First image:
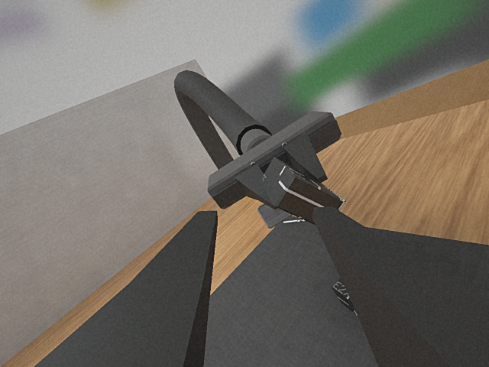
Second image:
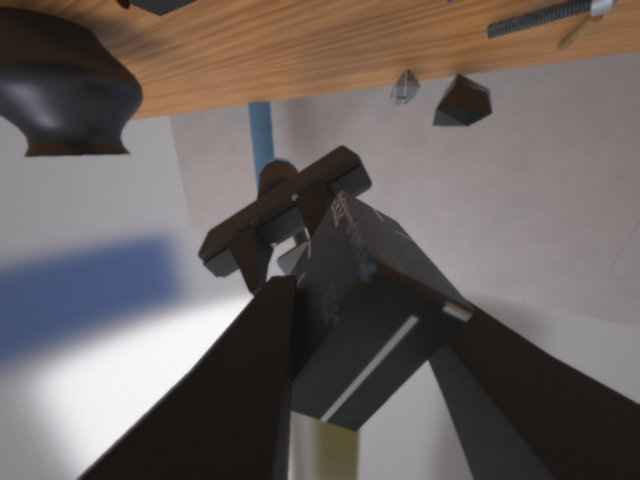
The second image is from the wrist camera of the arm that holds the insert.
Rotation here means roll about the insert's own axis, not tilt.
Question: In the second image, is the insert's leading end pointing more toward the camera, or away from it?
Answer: Away
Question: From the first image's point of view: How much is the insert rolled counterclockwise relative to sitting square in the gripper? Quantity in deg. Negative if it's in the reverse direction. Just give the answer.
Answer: 31
